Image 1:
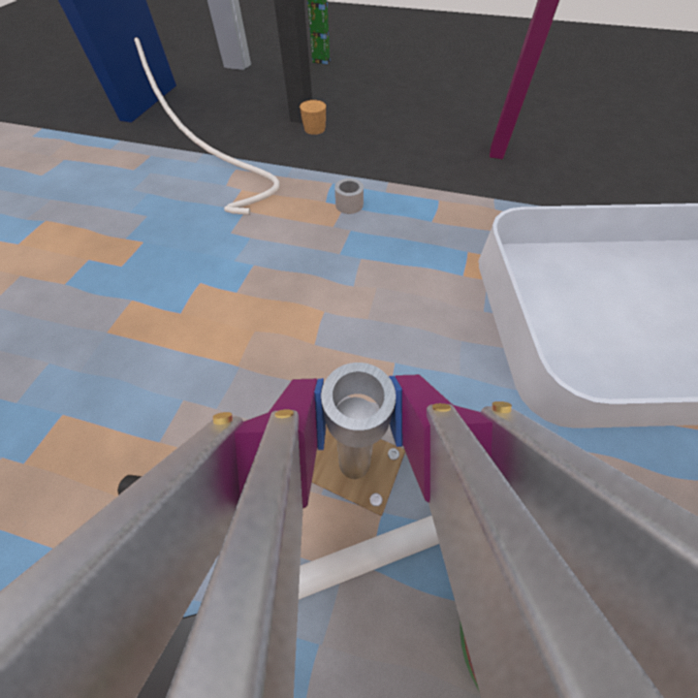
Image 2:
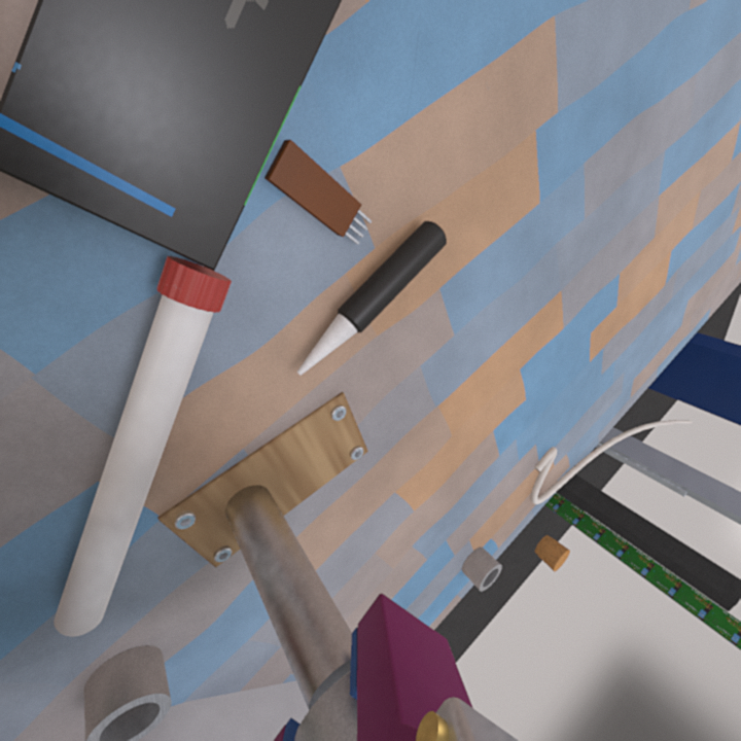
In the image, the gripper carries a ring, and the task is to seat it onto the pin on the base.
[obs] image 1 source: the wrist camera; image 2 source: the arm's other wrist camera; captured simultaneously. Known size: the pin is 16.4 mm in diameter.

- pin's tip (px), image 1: [355, 416]
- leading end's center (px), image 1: [357, 415]
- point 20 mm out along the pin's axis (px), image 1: [355, 394]
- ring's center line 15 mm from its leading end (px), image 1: [358, 398]
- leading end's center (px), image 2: [342, 701]
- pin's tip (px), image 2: [339, 684]
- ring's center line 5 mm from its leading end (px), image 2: [354, 725]
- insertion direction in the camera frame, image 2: [-0.57, -0.40, 0.72]
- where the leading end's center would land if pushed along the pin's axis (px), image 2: [335, 687]
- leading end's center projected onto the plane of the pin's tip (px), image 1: [357, 418]
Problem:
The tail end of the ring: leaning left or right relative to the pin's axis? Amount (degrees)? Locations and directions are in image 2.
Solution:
0 deg
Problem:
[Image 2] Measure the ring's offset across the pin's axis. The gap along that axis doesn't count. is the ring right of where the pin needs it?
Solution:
no
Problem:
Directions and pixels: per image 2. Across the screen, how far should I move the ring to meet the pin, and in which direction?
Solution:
1.1 mm to the right
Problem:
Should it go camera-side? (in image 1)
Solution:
No.
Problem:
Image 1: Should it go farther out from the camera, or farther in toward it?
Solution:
Farther out from the camera, 0.6 mm.
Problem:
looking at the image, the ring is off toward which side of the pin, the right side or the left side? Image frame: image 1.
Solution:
the right side
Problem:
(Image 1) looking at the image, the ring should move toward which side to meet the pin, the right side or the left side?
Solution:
the left side
